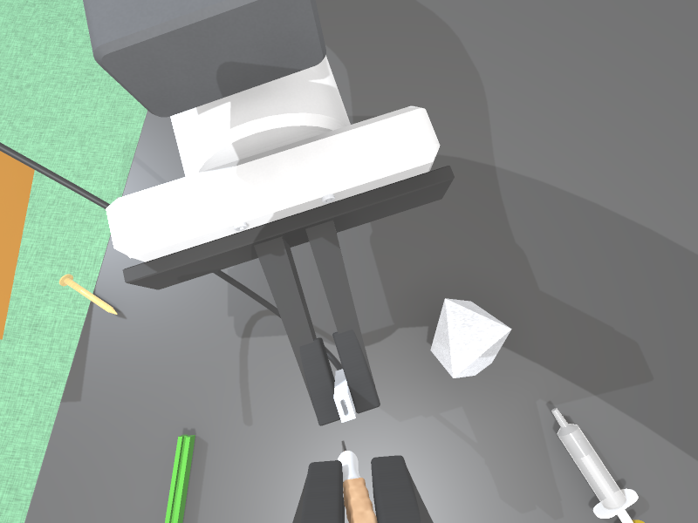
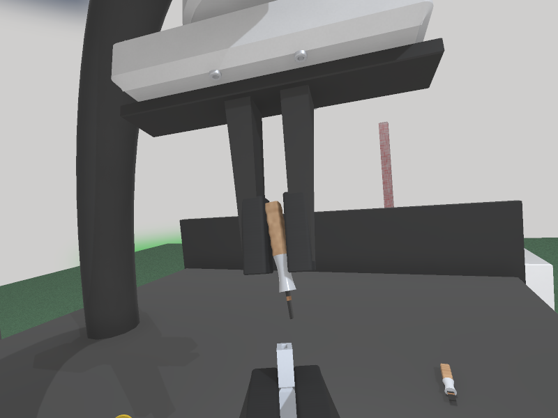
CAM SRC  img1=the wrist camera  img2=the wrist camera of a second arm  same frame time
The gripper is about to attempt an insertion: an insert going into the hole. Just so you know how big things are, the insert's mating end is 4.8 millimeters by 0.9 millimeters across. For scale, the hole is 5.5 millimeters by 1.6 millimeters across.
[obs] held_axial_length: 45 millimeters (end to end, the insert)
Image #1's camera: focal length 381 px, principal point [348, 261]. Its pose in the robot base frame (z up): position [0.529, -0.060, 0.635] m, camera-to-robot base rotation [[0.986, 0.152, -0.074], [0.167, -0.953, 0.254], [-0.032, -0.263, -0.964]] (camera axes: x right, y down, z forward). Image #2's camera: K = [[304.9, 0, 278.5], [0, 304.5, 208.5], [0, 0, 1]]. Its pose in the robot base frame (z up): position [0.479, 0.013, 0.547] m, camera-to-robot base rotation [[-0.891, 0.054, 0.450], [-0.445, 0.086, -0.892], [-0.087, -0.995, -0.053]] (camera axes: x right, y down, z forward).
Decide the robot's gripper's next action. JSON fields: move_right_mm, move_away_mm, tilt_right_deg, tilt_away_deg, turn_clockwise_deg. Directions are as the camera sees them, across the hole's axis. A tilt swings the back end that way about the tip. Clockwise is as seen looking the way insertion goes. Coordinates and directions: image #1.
{"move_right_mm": 0.6, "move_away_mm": -10.2, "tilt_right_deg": -7, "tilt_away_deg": -2, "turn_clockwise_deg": -14}
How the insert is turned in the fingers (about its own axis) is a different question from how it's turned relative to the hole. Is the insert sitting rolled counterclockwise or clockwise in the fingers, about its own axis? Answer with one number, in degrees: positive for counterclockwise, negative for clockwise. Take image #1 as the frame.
0
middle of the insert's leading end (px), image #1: [343, 447]
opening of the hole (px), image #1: [344, 408]
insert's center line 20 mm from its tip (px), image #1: [352, 484]
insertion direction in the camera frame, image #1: [-0.02, 0.02, 1.00]
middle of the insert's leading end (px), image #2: [292, 318]
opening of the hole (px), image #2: [284, 346]
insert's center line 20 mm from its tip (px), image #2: [283, 264]
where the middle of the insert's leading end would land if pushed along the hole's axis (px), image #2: [293, 339]
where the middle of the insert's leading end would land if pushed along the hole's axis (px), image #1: [343, 437]
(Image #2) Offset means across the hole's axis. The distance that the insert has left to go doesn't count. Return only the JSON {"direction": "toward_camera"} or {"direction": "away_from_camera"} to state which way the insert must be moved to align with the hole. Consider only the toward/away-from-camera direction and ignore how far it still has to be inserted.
{"direction": "toward_camera"}
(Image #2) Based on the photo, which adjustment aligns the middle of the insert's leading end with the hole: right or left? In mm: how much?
left, 3.5 mm
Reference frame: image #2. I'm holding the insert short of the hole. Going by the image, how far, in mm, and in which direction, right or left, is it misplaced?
3.5 mm, right
